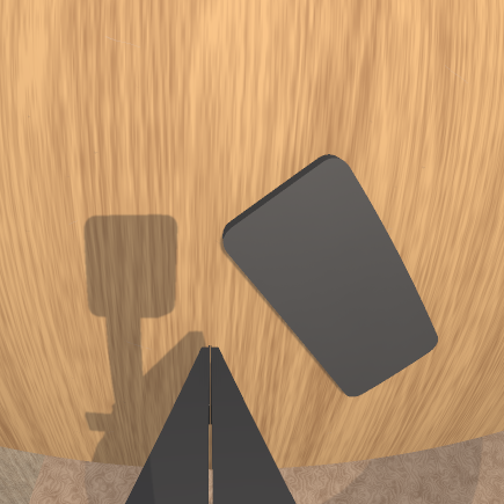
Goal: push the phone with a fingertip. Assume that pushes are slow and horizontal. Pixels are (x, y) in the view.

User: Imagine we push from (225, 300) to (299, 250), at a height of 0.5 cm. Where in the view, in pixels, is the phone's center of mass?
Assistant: (348, 297)

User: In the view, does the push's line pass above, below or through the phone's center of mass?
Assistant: Above it

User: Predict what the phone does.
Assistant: It slides, and turns clockwise by about 20° (seen from above).
